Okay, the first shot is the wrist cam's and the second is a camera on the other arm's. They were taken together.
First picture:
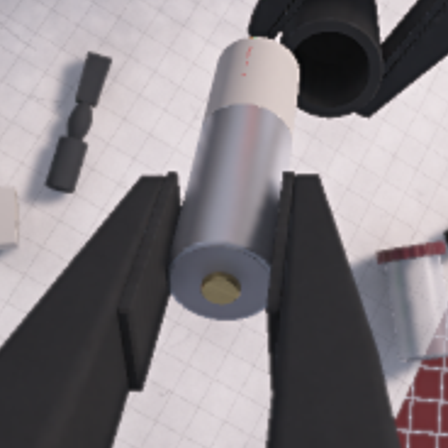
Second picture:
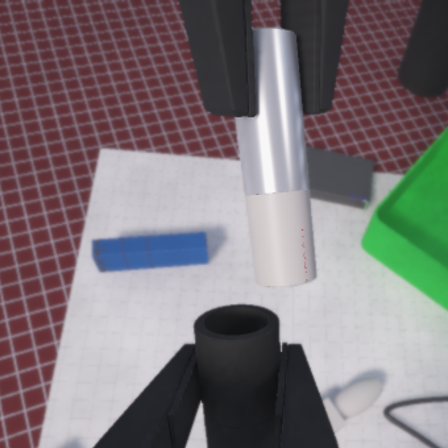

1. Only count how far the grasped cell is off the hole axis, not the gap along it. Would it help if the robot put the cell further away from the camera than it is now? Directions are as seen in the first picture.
Yes
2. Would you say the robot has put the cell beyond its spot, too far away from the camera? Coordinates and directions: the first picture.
No
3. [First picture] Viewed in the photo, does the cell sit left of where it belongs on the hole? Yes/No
Yes
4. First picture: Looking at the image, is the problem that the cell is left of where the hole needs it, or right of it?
It's left of it.
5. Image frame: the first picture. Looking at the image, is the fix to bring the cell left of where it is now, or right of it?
The fix is to bring it right.
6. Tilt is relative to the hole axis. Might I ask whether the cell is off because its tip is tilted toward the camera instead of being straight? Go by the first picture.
Yes
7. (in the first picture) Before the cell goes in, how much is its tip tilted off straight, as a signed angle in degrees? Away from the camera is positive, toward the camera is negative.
-10°
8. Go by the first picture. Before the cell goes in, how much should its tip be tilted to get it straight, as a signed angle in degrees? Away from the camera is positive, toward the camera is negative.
+10°
